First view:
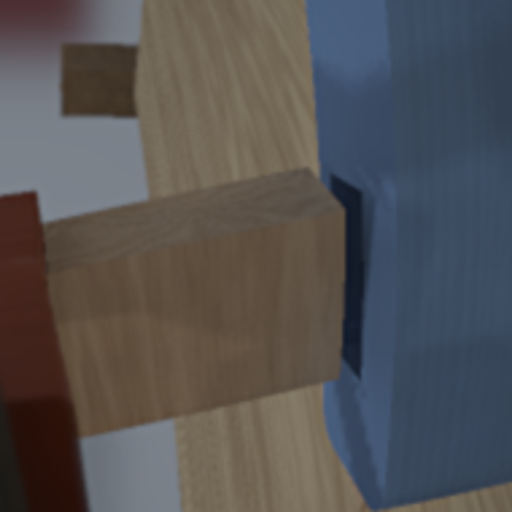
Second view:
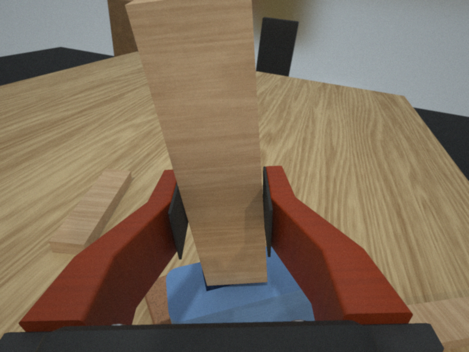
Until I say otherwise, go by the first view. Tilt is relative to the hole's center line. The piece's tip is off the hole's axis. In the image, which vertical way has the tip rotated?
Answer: Up

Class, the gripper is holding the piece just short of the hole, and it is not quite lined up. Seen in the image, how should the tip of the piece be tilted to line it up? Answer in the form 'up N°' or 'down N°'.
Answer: down 4.8°

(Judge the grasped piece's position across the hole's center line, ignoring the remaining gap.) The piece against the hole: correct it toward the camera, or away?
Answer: away

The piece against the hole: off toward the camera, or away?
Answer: toward the camera

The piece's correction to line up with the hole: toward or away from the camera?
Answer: Away

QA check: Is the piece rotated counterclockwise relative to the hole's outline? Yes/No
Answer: No

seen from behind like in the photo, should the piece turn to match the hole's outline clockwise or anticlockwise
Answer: anticlockwise
